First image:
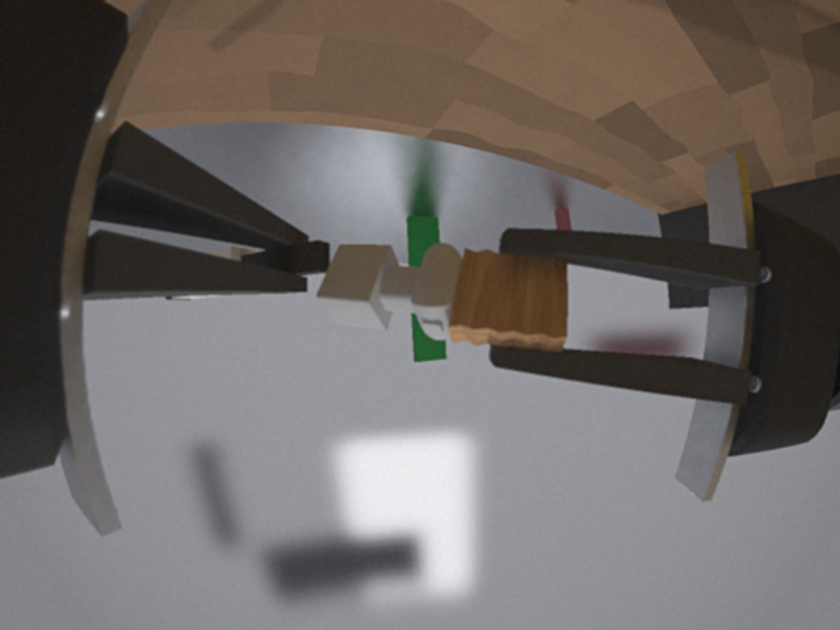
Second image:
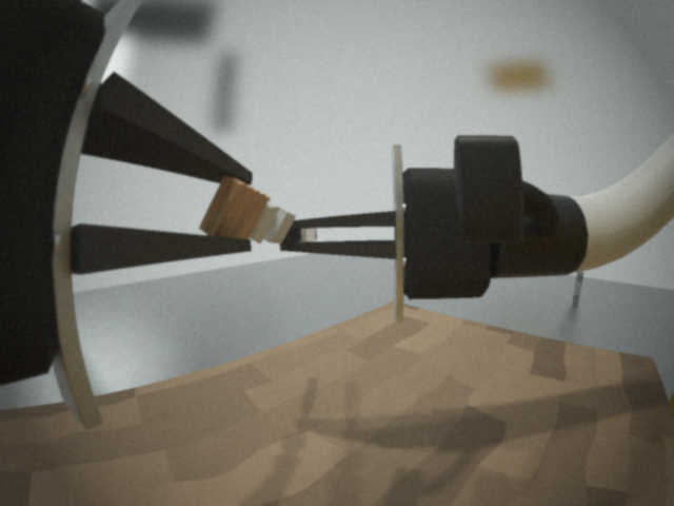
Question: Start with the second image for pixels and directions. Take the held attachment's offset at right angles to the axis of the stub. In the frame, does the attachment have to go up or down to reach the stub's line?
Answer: It has to go down in the frame.
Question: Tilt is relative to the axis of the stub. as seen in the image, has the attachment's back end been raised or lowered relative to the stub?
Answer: it's been raised.
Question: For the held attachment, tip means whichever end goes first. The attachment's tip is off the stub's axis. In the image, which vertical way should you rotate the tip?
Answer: Up
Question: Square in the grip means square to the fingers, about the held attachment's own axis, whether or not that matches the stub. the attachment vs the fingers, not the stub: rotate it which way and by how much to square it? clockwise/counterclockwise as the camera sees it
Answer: counterclockwise, 31°
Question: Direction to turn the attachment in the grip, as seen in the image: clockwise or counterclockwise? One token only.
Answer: counterclockwise
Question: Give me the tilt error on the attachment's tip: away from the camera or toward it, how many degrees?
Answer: Toward the camera, 5°
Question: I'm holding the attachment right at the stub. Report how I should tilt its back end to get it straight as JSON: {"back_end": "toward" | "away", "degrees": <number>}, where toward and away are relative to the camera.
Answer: {"back_end": "toward", "degrees": 5}
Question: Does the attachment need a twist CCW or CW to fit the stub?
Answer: It needs a 31° twist CCW.
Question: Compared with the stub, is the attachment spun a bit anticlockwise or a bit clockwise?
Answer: clockwise
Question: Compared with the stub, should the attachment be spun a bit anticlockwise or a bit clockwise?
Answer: anticlockwise
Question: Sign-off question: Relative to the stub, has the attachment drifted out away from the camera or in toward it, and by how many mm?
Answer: Out away from the camera, 3.1 mm
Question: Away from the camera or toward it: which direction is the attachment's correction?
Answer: Toward the camera.
